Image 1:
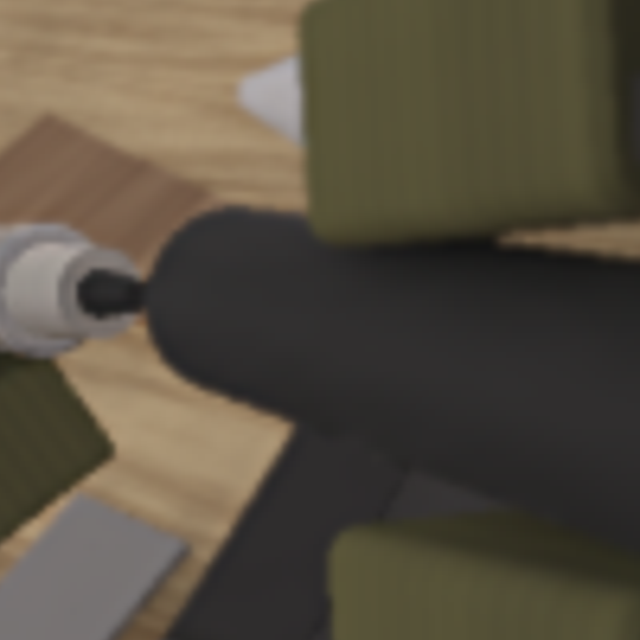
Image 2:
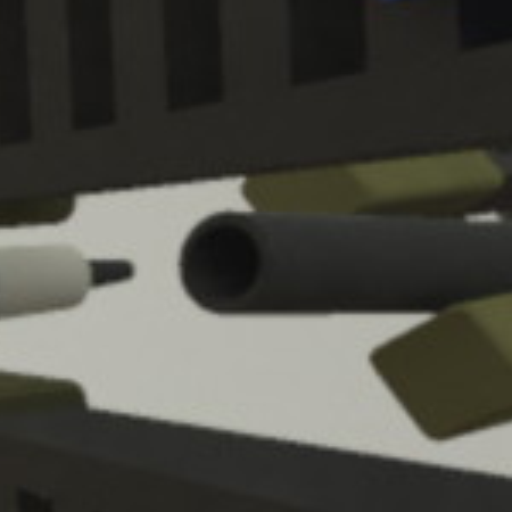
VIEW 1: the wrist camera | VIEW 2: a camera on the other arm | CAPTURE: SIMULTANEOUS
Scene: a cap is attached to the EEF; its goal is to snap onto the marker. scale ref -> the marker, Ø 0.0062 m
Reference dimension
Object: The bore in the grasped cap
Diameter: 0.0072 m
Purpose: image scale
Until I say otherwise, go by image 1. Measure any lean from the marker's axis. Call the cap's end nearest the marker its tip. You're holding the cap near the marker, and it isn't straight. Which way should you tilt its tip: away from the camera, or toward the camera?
away

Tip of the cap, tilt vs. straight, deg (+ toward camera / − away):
2.0°

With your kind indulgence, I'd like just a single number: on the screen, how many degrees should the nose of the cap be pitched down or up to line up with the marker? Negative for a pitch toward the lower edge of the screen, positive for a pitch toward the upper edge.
-4.9°

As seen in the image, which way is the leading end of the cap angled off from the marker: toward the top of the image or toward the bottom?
top
